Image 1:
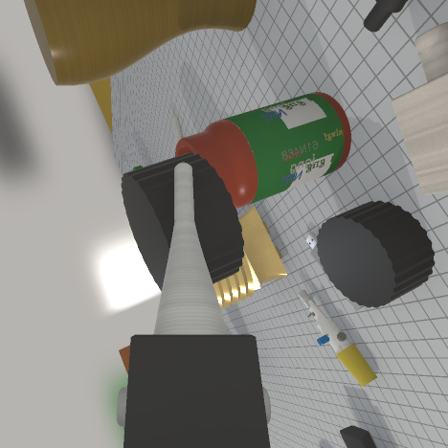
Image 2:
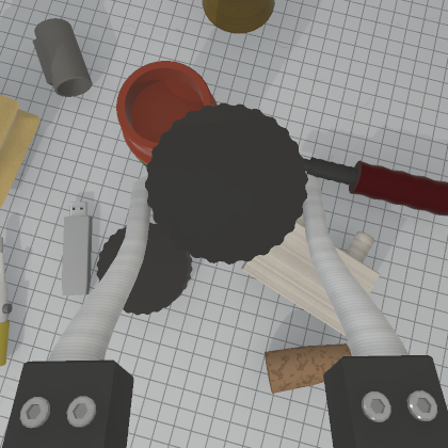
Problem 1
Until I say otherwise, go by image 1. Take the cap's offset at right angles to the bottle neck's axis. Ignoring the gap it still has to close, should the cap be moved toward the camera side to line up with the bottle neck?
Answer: No
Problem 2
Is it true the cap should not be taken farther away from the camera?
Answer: No
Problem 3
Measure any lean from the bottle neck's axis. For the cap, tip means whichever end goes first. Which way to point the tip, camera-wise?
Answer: Toward the camera.
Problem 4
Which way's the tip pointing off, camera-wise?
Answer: Away from the camera.
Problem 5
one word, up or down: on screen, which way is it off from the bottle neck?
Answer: down
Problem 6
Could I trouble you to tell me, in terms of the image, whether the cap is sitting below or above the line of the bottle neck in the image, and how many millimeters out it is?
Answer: Below, 14 mm
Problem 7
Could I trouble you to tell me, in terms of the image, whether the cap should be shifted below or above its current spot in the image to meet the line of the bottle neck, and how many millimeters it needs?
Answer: Above, 14 mm
